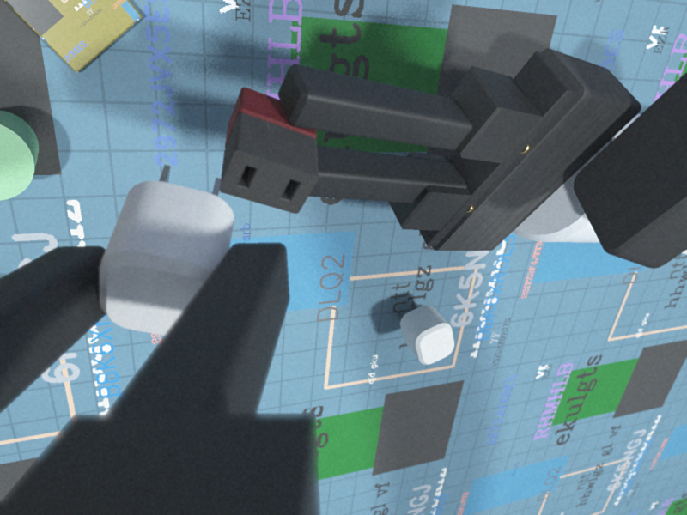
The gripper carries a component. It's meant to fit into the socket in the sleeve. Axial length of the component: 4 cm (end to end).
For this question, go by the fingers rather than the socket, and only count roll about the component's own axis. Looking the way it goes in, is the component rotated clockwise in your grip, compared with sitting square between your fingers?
Yes
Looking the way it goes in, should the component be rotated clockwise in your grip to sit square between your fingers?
No
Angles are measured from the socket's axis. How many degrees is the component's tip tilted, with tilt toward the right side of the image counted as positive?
3°
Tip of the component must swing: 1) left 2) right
1
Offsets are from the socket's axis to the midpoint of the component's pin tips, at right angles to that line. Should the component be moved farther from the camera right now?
Yes
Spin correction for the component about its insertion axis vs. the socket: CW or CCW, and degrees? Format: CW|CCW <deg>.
CW 6
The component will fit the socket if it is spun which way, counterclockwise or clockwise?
clockwise
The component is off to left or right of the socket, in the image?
Left
